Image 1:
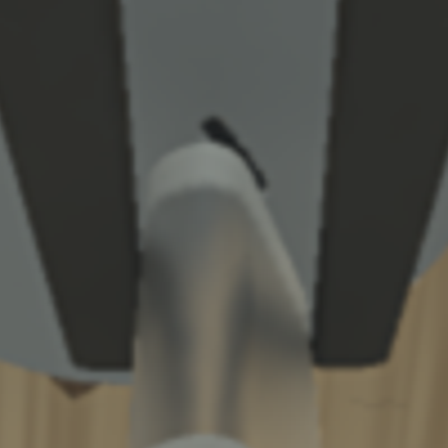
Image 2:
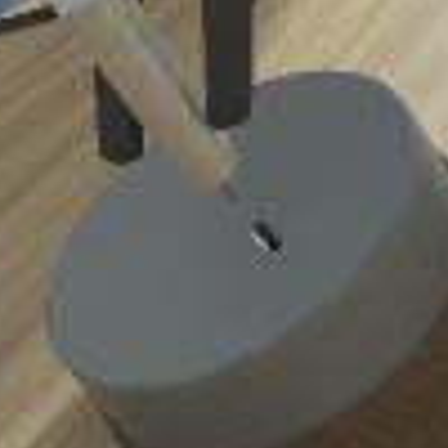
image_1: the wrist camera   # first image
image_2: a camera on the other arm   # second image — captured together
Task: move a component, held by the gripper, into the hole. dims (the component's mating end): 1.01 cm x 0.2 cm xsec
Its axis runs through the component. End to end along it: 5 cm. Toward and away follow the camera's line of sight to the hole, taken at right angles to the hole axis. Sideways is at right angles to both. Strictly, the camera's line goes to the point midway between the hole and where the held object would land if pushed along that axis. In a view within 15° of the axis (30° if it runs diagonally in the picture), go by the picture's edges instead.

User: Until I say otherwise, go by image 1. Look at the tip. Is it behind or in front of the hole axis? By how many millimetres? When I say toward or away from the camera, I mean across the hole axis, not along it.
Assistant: in front, 1 mm
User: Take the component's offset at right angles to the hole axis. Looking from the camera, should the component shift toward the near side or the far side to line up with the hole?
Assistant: Far side
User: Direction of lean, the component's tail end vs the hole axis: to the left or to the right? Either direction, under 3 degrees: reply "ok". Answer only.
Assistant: ok
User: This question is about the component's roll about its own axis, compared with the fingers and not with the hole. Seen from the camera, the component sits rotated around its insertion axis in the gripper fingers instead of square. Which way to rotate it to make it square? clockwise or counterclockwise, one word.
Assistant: clockwise
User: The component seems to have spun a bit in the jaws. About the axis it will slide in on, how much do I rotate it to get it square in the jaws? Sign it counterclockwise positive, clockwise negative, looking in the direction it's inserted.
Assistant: -22°
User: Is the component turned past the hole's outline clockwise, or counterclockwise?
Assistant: clockwise
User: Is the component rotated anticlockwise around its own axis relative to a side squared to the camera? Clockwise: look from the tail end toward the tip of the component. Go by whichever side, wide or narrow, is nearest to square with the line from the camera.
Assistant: yes
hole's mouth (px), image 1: x=234, y=158
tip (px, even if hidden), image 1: x=227, y=197
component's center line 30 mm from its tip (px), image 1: x=231, y=382
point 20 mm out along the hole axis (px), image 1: x=238, y=257
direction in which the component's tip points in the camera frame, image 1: [-0.02, -0.64, 0.77]
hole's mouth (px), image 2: x=266, y=235
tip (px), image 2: x=232, y=190
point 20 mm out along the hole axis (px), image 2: x=210, y=158
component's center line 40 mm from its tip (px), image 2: x=110, y=21
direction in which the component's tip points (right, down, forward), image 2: [0.45, 0.69, 0.57]
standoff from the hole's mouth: 11 mm
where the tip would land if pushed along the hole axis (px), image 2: x=262, y=232
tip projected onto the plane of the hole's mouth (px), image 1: x=226, y=147
